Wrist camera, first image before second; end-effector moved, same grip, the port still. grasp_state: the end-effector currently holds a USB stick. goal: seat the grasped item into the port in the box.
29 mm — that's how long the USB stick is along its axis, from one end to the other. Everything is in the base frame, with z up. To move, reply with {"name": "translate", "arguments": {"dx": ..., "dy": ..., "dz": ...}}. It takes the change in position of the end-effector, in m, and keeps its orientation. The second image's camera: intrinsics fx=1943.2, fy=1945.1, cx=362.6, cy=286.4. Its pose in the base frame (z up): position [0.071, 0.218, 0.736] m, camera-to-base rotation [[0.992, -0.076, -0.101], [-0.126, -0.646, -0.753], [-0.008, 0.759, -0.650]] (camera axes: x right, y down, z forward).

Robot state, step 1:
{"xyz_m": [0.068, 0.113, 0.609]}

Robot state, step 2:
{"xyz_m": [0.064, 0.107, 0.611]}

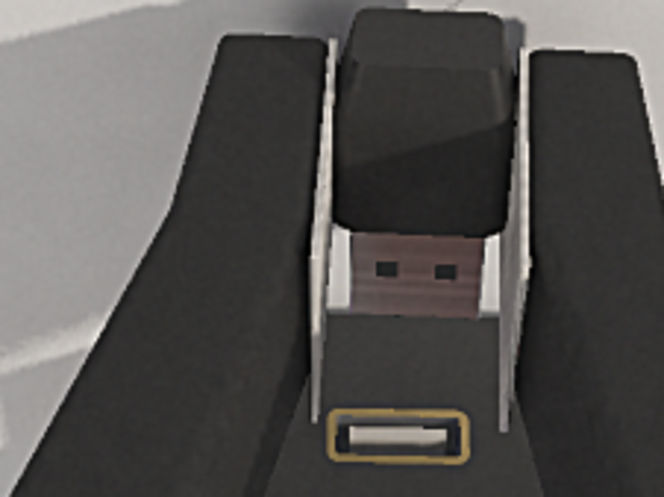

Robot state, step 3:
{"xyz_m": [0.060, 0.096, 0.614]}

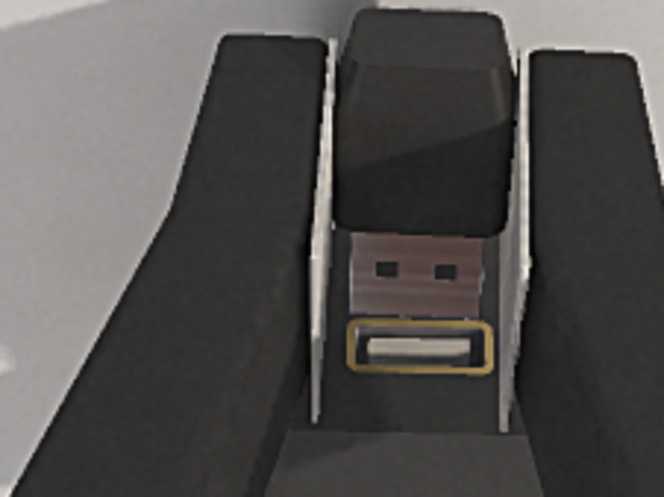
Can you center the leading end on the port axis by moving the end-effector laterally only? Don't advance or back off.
{"name": "translate", "arguments": {"dx": 0.001, "dy": 0.000, "dz": 0.000}}
